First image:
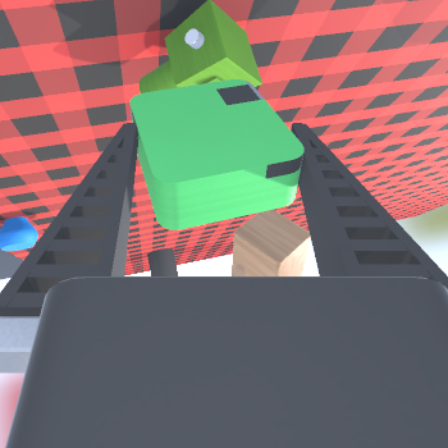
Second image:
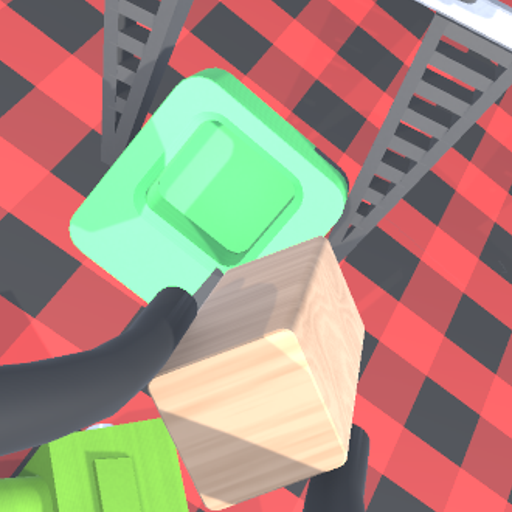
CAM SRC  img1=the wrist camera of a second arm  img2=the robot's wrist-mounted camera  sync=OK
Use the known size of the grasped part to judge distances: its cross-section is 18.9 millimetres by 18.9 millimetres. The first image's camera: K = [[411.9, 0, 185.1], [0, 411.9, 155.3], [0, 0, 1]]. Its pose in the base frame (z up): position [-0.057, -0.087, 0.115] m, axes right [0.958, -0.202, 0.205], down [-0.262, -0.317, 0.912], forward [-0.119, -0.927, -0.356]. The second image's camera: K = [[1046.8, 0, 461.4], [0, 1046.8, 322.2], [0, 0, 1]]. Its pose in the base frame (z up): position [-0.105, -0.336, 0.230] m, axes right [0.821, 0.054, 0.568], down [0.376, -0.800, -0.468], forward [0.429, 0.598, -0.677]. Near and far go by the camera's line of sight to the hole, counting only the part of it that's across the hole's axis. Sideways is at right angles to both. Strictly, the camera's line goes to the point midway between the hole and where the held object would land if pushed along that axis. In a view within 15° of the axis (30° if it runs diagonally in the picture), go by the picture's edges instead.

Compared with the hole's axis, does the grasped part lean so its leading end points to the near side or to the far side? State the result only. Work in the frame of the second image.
far side
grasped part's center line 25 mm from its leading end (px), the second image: (277, 347)
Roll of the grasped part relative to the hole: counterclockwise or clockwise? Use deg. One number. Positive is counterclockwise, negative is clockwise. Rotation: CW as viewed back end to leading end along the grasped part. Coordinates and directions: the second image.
-28
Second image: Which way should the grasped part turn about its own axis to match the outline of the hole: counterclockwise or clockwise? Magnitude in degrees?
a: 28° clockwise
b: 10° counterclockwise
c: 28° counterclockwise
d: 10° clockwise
c
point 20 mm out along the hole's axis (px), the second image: (196, 222)
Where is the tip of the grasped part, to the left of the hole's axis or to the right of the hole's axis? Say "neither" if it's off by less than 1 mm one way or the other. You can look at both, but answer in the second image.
right
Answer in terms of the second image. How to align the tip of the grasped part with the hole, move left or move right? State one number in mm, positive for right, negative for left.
-21
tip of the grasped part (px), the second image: (295, 303)
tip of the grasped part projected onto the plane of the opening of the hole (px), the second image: (312, 259)
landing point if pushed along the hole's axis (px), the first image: (282, 169)
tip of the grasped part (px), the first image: (272, 232)
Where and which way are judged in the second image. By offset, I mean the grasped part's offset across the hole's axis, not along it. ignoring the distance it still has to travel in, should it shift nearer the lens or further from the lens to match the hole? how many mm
nearer the lens, 1 mm
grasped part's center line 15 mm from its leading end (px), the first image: (268, 262)
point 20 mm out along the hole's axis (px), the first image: (210, 225)
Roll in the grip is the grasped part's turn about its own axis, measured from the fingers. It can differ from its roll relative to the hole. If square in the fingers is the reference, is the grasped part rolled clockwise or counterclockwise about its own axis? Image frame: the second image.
clockwise
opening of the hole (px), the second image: (218, 197)
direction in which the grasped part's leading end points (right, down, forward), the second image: [-0.05, -0.28, 0.96]
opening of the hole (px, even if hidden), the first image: (211, 178)
